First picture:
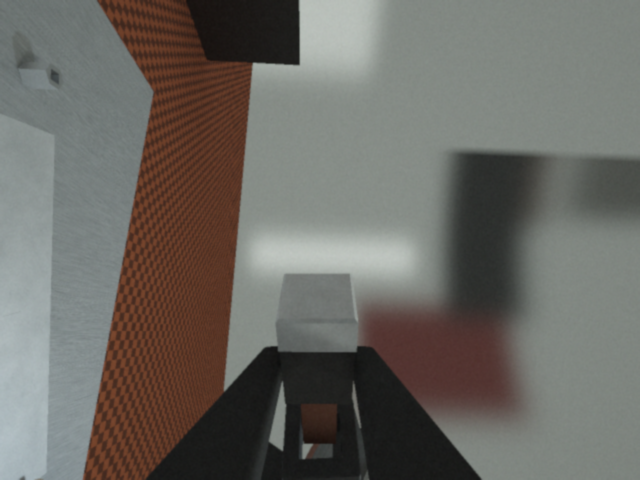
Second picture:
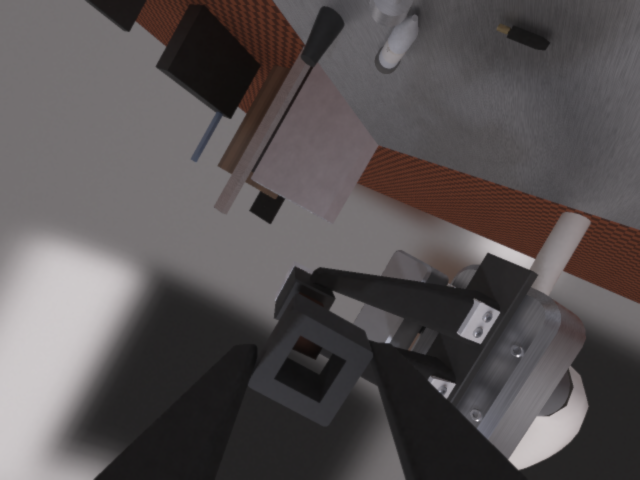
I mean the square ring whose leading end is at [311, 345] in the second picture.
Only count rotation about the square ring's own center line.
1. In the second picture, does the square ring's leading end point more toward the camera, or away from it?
away

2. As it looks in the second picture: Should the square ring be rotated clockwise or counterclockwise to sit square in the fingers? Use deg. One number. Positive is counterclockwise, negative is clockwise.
+31
